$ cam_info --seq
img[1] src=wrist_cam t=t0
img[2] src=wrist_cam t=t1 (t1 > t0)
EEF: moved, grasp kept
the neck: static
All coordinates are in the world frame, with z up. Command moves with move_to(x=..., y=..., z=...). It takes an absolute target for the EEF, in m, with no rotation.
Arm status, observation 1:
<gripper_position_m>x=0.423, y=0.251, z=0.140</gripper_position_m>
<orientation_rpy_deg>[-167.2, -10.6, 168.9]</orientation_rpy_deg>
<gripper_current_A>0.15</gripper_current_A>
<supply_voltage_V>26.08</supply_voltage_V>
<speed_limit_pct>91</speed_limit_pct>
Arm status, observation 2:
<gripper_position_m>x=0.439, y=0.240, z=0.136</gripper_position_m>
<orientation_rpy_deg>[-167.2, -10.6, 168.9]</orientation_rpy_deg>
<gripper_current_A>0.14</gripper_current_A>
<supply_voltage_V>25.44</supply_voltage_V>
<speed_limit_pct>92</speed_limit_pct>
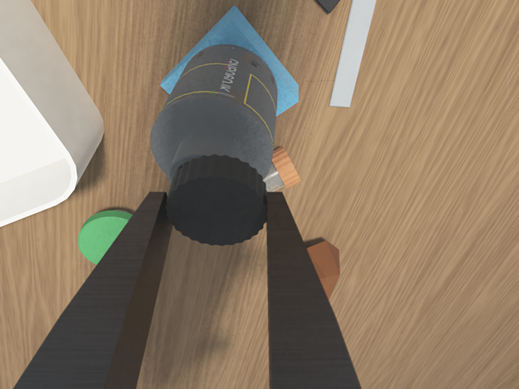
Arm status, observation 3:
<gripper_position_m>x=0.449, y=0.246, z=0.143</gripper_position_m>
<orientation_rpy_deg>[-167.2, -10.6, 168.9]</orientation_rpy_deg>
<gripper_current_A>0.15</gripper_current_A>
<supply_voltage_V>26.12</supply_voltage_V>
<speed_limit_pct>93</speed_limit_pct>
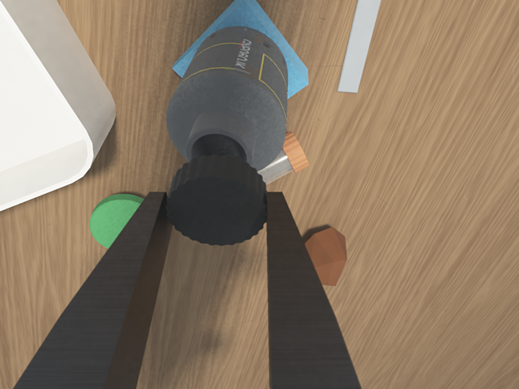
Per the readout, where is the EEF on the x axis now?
0.449 m
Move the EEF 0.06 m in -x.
move_to(x=0.389, y=0.246, z=0.143)
